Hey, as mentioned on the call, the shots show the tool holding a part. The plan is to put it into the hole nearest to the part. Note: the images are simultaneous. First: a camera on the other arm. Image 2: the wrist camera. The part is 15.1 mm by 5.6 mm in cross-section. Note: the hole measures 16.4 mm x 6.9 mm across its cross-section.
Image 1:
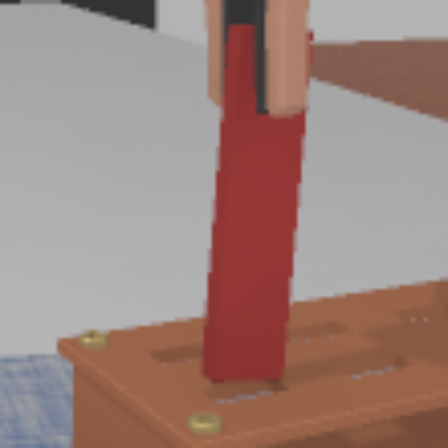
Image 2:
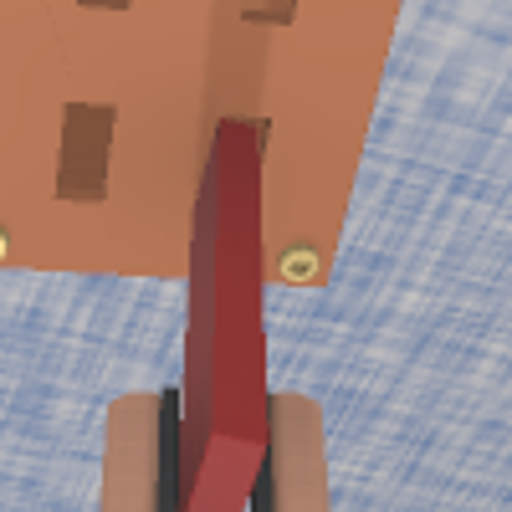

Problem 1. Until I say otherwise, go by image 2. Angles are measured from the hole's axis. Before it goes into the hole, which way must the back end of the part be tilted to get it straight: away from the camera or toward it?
The back end must be tilted 8° away from the camera.
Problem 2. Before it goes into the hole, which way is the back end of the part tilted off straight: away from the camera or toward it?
The back end is tilted 8° toward the camera.
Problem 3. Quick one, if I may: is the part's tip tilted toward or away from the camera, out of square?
Away
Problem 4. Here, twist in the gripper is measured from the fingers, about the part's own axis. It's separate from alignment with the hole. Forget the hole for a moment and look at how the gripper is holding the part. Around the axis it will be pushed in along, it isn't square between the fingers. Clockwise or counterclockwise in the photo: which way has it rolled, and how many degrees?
clockwise, 14 degrees
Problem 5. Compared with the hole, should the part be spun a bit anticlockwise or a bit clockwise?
anticlockwise
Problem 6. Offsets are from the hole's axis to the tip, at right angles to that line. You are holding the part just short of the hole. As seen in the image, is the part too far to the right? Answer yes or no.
No
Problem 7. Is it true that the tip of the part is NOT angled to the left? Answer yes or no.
yes
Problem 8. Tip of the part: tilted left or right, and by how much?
Right by 5°
